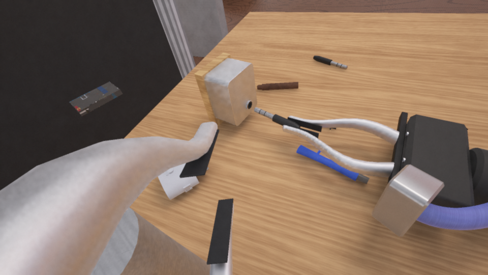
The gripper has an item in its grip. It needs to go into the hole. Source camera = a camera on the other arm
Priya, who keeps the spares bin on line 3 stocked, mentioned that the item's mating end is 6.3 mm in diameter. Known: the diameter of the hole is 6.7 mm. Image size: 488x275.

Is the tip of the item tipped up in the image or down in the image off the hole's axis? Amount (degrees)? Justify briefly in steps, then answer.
Tip at (255, 109)
50 mm back along its center line: (288, 124)
If it were straight, that would be at (290, 121)
The difference has a component of 3.2 px down in the image
At about 0.86 px/mm, that's 3.2 / 0.86 = 3.7 mm
Its rear end leans asin(3.7 / 50) = 4° that way, so its tip points up in the image
Answer: up, 4°
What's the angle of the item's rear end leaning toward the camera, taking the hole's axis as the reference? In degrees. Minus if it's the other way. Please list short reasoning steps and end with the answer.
If it were straight, the item would be seen about 62° from end-on
It's seen about 58° from end-on
Its rear end leans 62 - 58 = 4° toward the camera, so its tip points away from the camera
Answer: +4
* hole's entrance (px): (249, 105)
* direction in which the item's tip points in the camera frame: [-0.77, -0.40, 0.50]
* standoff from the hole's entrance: 10.4 mm
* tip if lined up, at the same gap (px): (256, 107)
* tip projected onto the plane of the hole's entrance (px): (248, 107)
